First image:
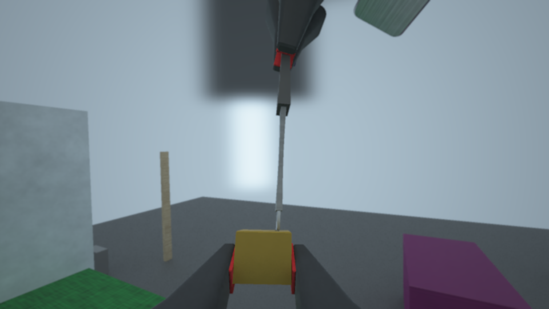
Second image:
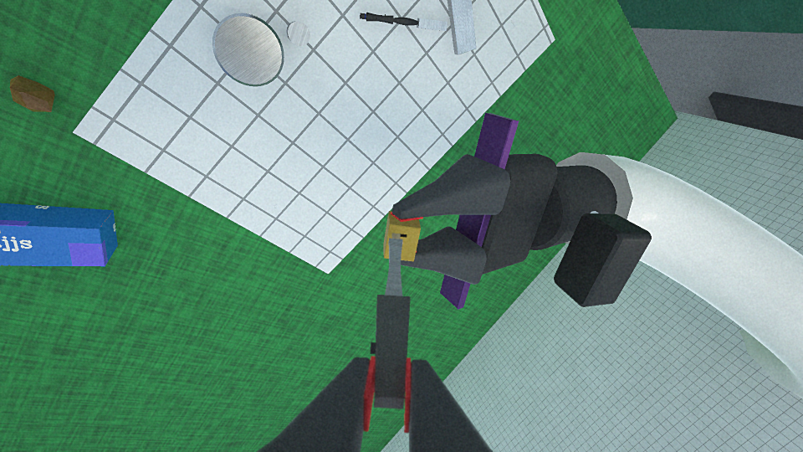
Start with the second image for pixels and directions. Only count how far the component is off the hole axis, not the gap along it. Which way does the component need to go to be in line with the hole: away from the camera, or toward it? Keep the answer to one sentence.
It needs to go away from the camera.
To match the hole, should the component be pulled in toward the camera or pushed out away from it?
Pushed out
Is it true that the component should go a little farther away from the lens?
Yes
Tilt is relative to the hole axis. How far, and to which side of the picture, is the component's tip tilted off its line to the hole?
3° to the right
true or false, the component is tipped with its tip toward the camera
false
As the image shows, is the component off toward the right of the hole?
No
